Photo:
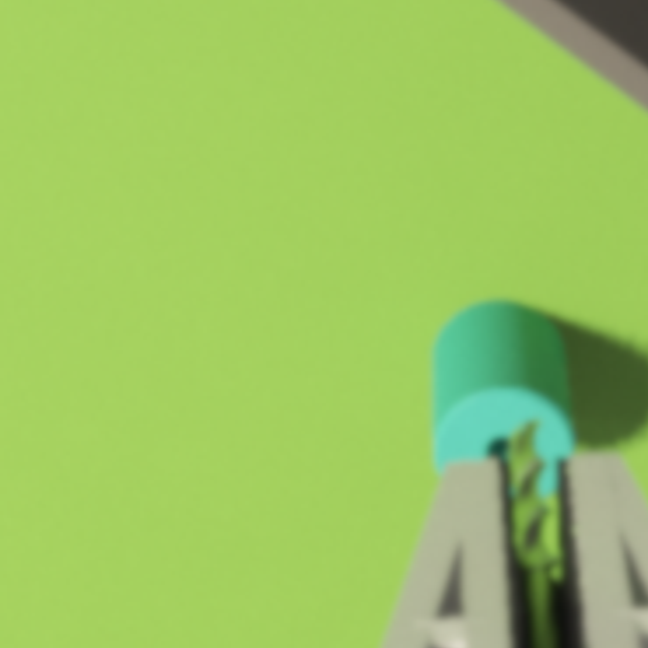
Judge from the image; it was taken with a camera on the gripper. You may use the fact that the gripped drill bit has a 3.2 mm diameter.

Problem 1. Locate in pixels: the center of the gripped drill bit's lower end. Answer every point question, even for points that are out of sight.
[525, 430]
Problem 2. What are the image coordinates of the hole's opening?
[504, 452]
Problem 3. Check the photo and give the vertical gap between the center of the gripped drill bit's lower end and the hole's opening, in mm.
8.5 mm
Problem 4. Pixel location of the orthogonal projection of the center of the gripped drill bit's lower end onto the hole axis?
[507, 502]
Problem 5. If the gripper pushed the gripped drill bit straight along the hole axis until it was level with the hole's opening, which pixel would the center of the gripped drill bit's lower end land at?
[521, 382]
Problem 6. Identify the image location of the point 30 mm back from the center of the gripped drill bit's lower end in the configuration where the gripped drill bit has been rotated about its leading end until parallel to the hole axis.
[541, 632]
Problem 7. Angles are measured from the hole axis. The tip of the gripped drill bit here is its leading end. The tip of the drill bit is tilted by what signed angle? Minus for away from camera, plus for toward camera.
-4°
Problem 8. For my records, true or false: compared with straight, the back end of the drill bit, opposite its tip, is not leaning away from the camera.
True
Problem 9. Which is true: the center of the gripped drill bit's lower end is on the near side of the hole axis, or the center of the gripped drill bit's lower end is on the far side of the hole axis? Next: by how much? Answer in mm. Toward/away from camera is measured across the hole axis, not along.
near side, 6.9 mm
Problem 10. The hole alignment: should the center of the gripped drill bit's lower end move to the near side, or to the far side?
far side
